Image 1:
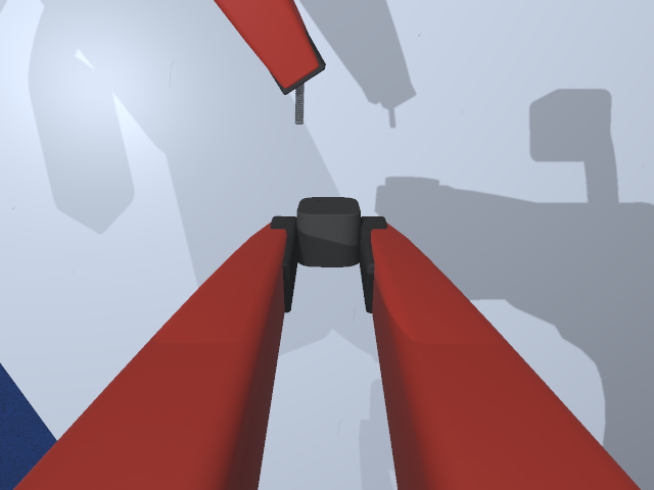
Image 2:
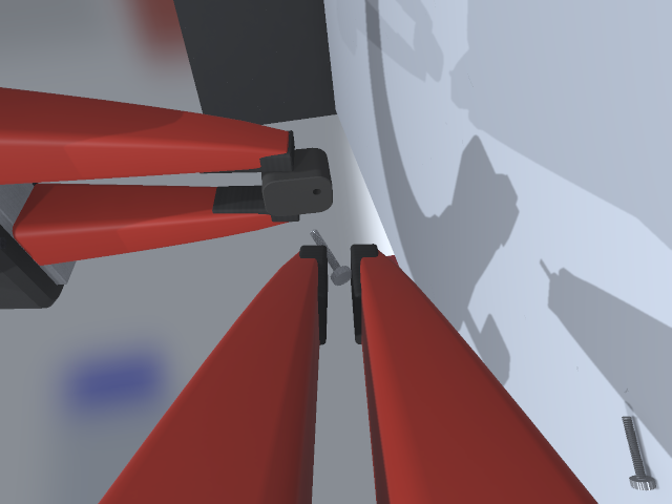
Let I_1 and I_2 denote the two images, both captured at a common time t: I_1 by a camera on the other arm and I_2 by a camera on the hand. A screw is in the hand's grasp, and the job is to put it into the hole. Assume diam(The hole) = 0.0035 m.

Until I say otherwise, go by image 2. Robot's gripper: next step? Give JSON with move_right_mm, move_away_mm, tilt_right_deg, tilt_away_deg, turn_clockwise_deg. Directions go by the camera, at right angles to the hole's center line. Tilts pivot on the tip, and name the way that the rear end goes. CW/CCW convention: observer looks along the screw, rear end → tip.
{"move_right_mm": 3.3, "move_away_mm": 7.6, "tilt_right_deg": -21, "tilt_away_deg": -2, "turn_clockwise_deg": 0}
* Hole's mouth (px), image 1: [321, 200]
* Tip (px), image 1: [299, 123]
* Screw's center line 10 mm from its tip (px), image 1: [299, 94]
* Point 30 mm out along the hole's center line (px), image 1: [321, 113]
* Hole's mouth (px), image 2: [317, 191]
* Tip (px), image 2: [313, 232]
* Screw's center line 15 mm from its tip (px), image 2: [333, 262]
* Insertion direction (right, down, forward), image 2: [-0.13, -0.79, 0.60]
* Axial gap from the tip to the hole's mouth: 26.8 mm
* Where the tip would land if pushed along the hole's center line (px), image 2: [306, 179]
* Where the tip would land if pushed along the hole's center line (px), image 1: [300, 202]
